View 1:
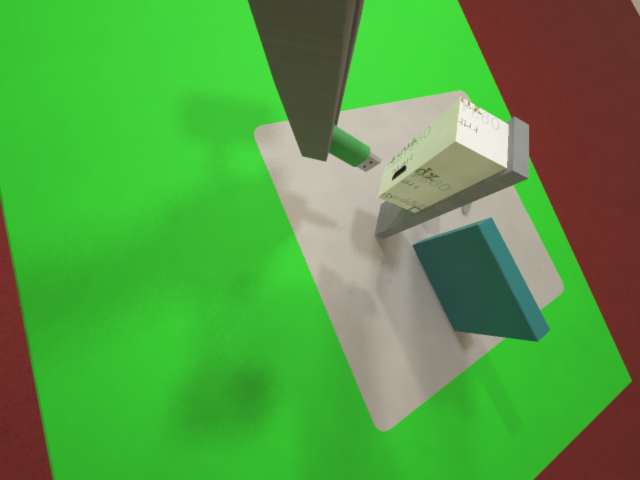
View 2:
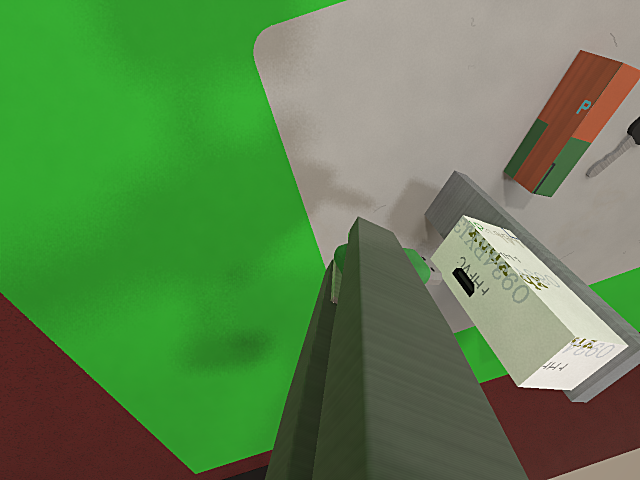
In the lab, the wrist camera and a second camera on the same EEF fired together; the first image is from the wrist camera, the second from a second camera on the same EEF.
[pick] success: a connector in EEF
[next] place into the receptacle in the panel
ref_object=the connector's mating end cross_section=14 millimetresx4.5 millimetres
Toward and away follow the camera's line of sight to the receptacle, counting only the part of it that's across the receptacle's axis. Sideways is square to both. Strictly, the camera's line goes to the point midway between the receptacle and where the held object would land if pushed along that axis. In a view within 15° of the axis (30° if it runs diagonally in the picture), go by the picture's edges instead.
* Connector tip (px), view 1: (373, 164)
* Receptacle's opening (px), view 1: (399, 172)
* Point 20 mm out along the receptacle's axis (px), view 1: (370, 159)
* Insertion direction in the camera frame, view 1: [0.92, 0.33, 0.23]
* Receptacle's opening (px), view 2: (464, 280)
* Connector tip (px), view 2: (432, 268)
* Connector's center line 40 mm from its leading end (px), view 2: (354, 261)
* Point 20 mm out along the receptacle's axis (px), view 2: (427, 272)
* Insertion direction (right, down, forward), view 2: [0.88, 0.21, 0.43]
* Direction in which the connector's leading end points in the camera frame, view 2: [0.84, 0.10, 0.54]
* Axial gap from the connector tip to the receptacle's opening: 15.7 mm
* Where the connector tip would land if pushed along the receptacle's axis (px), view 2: (460, 275)
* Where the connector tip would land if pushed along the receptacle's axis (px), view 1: (396, 174)
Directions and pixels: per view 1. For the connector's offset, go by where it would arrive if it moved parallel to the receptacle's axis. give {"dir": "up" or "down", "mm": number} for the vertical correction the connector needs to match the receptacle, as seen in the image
{"dir": "up", "mm": 2.0}
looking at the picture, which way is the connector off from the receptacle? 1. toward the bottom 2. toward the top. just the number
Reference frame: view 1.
1
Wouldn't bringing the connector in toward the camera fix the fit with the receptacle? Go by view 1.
Yes
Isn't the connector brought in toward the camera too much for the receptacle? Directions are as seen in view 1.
No
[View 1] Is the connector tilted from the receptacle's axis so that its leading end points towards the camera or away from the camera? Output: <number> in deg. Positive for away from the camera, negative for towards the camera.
7.6
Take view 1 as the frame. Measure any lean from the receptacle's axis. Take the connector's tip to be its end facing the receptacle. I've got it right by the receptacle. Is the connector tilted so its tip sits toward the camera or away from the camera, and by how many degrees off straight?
Tip away from the camera, 7.6°
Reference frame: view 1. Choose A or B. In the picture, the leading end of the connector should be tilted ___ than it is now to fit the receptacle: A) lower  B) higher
B
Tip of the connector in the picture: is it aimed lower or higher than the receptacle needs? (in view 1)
lower
